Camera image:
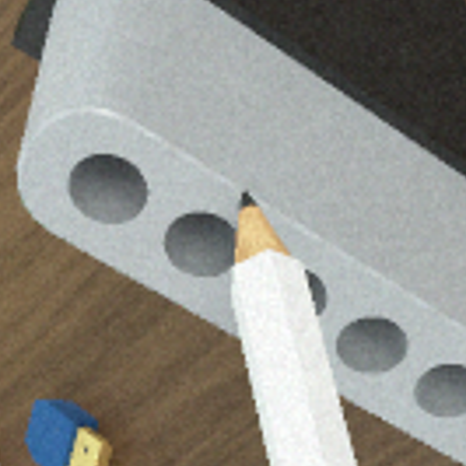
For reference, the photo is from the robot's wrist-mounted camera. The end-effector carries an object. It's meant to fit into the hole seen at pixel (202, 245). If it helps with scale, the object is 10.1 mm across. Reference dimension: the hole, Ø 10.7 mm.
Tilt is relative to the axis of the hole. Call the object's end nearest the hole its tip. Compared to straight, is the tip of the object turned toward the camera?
Yes
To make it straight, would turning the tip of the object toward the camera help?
No
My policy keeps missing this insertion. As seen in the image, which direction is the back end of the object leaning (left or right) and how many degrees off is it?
Right, 13 degrees
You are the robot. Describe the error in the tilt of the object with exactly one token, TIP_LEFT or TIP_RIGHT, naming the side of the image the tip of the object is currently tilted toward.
TIP_LEFT
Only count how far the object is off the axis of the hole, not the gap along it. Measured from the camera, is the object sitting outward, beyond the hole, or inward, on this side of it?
Inward
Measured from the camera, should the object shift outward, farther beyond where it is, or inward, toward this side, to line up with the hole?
Outward
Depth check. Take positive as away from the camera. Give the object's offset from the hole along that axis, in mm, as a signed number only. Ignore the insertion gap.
-10.8
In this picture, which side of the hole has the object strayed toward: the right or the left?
It has strayed toward the right.
